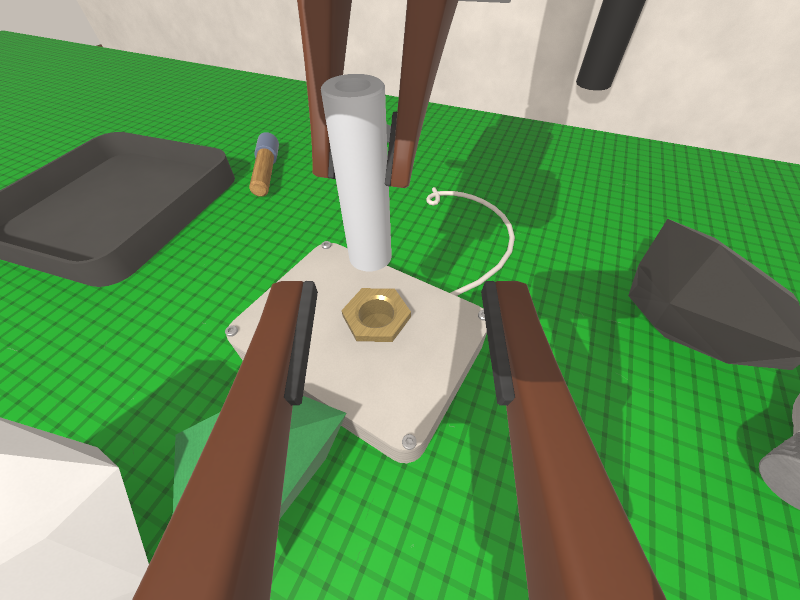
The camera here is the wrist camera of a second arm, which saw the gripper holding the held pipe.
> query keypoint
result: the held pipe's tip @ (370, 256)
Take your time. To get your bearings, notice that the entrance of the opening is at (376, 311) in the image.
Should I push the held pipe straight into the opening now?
Yes. It's lined up and straight, so slide it straight in.

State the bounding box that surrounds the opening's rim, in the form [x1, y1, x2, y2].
[358, 297, 393, 325]

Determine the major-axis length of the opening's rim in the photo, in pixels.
36 px

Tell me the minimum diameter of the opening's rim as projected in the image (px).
28 px

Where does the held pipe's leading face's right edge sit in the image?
(391, 254)

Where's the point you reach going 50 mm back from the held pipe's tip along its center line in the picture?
(359, 153)

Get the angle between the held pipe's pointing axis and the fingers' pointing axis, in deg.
35°

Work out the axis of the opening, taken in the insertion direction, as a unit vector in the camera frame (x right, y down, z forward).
[0.01, 0.62, 0.78]

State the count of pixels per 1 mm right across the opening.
1.8

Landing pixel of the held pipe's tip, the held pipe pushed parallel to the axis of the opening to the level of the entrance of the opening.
(376, 311)
